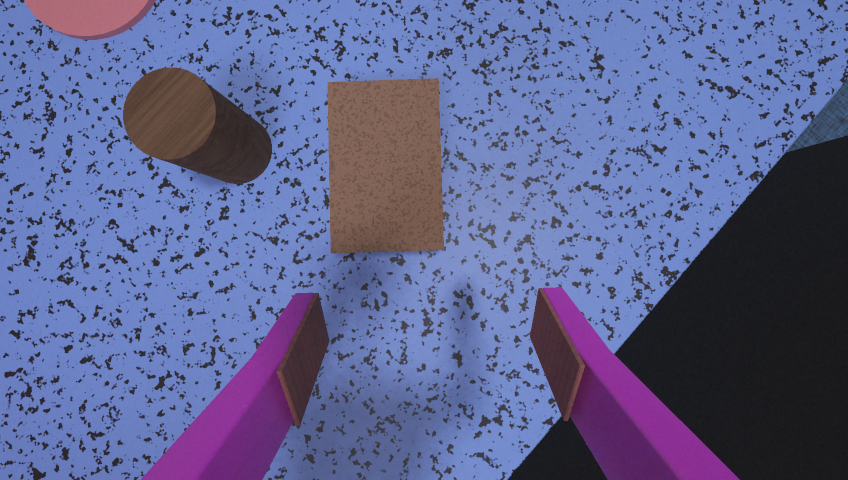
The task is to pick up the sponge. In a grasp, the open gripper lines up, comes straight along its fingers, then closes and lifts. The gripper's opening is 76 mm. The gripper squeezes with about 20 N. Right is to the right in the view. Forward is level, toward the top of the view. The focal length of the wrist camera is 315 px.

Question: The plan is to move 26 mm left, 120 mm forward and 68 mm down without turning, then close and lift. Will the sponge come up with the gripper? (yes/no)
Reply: yes

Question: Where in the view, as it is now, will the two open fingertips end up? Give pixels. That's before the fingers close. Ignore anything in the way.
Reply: (320, 89) and (448, 85)

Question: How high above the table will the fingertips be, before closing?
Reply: 33 mm

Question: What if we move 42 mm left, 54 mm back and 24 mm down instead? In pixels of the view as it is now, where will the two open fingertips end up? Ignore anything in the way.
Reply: (246, 429) and (419, 426)

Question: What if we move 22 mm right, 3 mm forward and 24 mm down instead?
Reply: (393, 299) and (566, 295)
